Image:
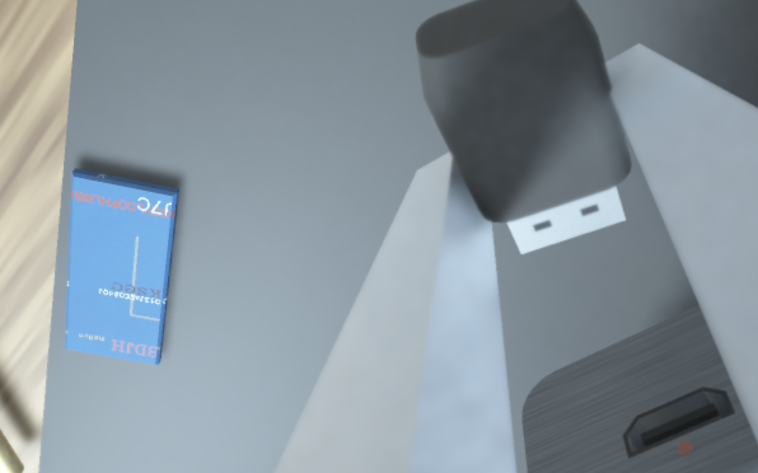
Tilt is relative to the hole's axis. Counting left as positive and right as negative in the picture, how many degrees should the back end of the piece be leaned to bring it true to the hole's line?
8°
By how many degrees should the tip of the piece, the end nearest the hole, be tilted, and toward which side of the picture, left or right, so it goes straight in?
8° to the right
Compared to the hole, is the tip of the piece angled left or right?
Left.
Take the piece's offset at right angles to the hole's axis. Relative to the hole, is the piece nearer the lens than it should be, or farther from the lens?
Farther
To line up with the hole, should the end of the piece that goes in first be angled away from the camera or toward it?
toward
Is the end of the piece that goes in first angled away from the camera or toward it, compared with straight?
away
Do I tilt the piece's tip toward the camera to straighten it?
Yes.
